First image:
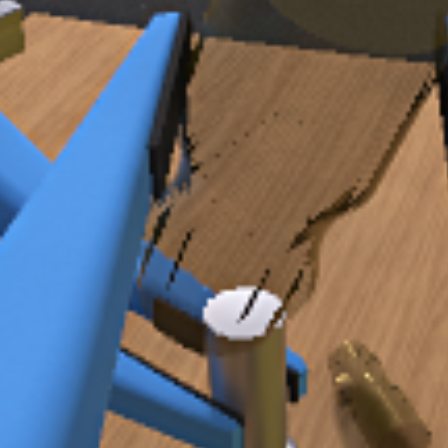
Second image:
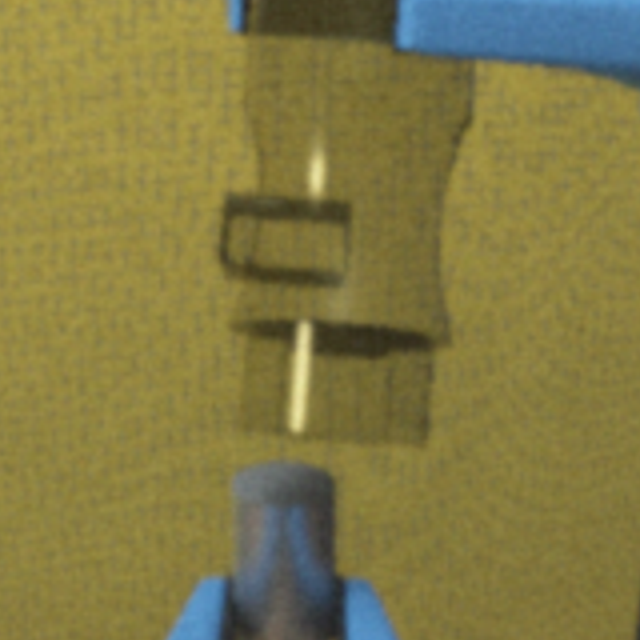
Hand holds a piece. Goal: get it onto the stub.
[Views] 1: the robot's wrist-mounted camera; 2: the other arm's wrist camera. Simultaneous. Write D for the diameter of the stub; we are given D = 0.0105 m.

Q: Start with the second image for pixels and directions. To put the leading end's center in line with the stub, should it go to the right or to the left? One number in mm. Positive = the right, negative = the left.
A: -4.7
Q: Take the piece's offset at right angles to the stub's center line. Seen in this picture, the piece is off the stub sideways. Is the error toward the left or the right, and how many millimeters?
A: Toward the right, 4.7 mm
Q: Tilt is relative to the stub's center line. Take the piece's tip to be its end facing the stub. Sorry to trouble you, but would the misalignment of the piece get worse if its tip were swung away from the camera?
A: No
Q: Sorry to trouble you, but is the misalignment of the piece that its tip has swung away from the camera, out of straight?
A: No
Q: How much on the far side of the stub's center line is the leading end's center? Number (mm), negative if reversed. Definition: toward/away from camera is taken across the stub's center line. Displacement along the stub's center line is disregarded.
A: -1.4
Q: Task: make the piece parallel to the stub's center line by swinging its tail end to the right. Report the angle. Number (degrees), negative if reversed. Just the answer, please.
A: -5
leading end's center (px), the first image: x=210, y=293
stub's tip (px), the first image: x=244, y=312
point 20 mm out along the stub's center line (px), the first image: x=238, y=183
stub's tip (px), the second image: x=283, y=483
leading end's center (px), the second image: x=331, y=439
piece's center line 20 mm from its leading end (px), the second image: x=347, y=236
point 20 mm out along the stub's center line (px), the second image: x=282, y=290
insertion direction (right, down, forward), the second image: [0.00, 0.93, 0.38]
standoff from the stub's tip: 5.4 mm
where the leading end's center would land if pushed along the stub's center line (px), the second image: x=331, y=489
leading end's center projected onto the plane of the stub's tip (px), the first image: x=212, y=326
